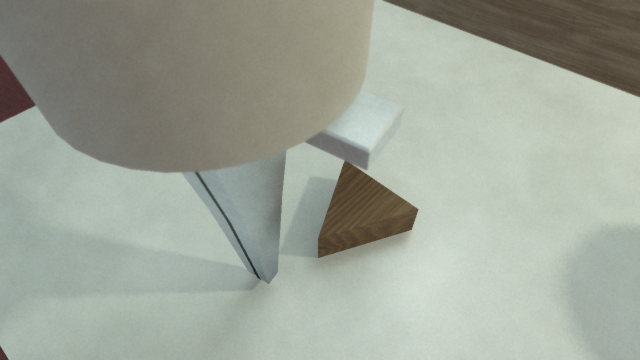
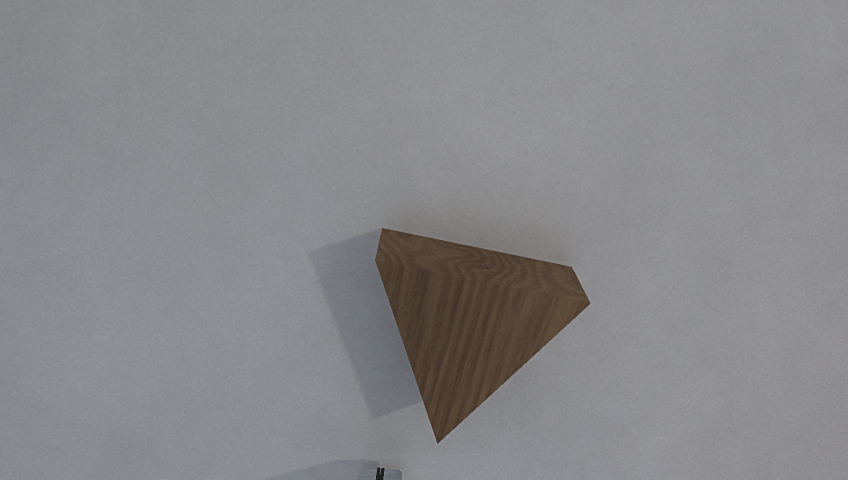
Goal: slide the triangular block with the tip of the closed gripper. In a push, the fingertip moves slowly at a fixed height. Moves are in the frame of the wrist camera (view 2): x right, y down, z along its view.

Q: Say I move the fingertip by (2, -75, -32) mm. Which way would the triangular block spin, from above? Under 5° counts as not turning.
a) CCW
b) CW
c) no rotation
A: b

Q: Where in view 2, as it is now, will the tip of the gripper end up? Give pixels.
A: (380, 192)

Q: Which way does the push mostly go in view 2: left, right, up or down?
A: up

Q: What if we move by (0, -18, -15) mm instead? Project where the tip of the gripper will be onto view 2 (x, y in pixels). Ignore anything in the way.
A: (376, 426)
